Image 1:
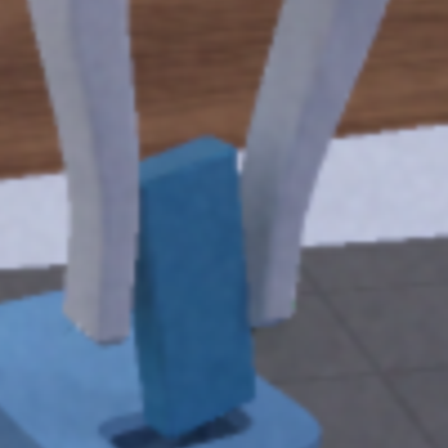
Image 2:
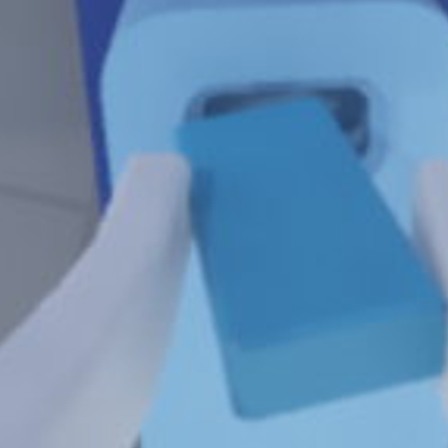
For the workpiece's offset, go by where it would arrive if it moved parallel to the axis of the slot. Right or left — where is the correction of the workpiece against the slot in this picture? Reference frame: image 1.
Left
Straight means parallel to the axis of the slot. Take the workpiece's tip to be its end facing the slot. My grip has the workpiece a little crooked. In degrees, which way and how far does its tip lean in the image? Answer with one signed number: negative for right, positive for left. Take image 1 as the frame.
-6.7°
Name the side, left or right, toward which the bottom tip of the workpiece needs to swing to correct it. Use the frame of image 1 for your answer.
left
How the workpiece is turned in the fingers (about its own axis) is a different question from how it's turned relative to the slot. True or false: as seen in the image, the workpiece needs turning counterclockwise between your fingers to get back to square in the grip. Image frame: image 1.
False
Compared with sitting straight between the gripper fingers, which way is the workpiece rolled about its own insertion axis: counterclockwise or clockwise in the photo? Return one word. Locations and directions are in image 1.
counterclockwise
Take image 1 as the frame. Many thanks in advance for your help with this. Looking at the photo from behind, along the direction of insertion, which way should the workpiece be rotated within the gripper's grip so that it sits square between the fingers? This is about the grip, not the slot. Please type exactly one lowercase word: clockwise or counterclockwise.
clockwise
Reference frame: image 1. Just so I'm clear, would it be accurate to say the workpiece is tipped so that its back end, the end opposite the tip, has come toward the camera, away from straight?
Yes
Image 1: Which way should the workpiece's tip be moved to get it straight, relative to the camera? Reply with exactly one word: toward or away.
toward
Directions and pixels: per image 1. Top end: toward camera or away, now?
toward
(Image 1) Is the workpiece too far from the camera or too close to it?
Too far from the camera, by 1.7 mm.
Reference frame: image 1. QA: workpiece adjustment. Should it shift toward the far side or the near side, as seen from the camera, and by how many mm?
Near side, 1.7 mm
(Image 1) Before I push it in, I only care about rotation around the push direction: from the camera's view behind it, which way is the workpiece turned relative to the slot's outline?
Counterclockwise
